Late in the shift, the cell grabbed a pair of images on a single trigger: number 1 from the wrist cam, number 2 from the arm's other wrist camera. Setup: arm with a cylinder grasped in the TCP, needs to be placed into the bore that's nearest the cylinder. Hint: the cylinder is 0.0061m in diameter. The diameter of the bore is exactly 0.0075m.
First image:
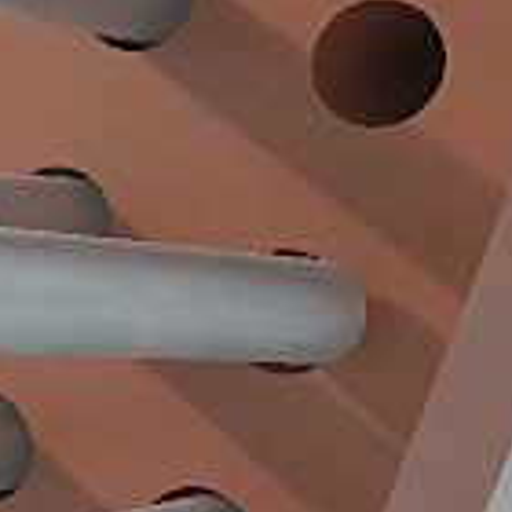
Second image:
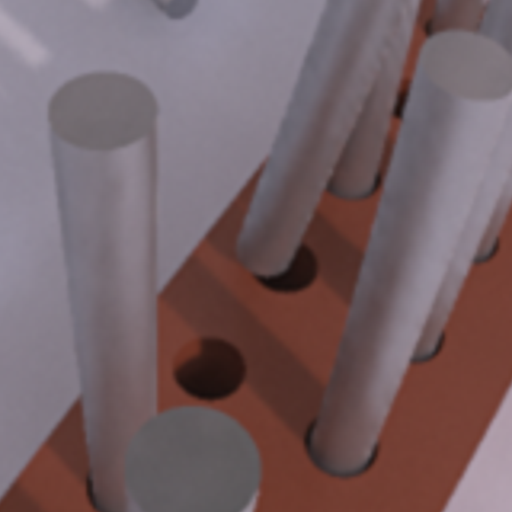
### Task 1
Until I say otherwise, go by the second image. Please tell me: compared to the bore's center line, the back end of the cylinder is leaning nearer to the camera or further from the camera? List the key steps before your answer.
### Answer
Leading end at [263, 251]
30 mm back along its center line: [339, 69]
If it were straight, that would be at [292, 45]
The difference has a component of 13.2 px nearer to the camera
At about 7.95 px/mm, that's 13.2 / 7.95 = 1.7 mm
Its back end leans asin(1.7 / 30) = 3° that way, so its leading end points further from the camera
Final answer: Nearer

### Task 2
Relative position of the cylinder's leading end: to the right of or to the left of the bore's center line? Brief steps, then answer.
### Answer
Leading end at [263, 251], bore at [284, 264]
Gap along the axis ≈ 1.8 mm
Pushed straight in, it lands at [262, 261]
Its miss has a component of 22.3 px to the left
Scale that way ≈ 9.27 px/mm
Offset = 22.3 / 9.27 = 2.4 mm
Final answer: Left

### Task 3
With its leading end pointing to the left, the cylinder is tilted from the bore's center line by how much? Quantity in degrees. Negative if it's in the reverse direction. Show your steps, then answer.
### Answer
Leading end at [263, 251]
30 mm back along its center line: [339, 69]
If it were straight, that would be at [292, 45]
The difference has a component of 49.4 px to the right
At about 11.95 px/mm, that's 49.4 / 11.95 = 4.1 mm
Its back end leans asin(4.1 / 30) = 8° that way, so its leading end points to the left
Final answer: +8
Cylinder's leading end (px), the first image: [315, 311]
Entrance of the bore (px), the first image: [284, 311]
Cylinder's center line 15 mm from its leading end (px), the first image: [179, 302]
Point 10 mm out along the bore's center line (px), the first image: [220, 315]
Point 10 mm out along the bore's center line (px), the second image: [294, 207]
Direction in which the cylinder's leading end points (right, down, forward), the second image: [-0.12, 0.35, 0.93]
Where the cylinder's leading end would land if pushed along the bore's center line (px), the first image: [325, 311]

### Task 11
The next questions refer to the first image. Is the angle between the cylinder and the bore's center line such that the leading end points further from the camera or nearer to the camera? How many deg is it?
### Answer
8° nearer

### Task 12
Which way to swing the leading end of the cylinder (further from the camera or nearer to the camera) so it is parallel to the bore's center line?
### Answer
Further
